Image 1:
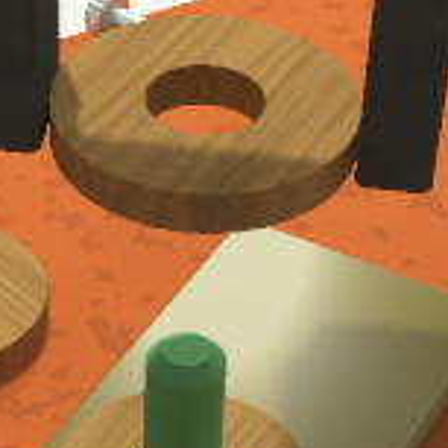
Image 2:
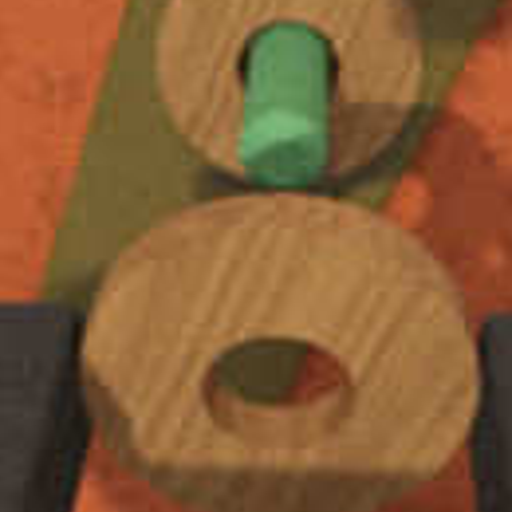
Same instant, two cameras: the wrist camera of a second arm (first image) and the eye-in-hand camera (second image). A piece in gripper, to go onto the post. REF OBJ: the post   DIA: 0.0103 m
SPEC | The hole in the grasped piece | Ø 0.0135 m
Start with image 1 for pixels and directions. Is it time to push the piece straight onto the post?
Yes. It's lined up and straight, so push it straight on.
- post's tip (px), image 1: (186, 348)
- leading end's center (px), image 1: (203, 139)
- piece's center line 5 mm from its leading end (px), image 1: (205, 102)
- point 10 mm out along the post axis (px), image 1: (188, 287)
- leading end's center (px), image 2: (280, 354)
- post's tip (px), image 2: (282, 161)
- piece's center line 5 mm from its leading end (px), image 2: (278, 391)
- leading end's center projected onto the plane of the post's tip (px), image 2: (291, 167)
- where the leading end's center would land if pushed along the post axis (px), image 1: (193, 353)
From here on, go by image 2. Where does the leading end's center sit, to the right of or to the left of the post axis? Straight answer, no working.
right
